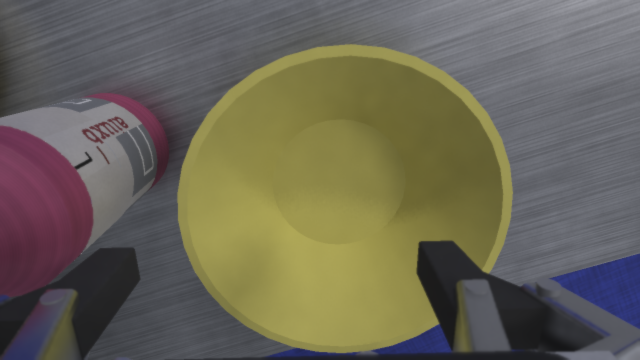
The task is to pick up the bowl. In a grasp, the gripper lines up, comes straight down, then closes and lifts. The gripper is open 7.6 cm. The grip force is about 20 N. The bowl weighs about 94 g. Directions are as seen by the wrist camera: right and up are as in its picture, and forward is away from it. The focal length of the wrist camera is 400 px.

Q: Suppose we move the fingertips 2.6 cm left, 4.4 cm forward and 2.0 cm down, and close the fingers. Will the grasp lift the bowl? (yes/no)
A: no

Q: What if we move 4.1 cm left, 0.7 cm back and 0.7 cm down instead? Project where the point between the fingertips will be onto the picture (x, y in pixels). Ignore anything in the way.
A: (113, 294)

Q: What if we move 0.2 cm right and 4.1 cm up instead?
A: (286, 111)
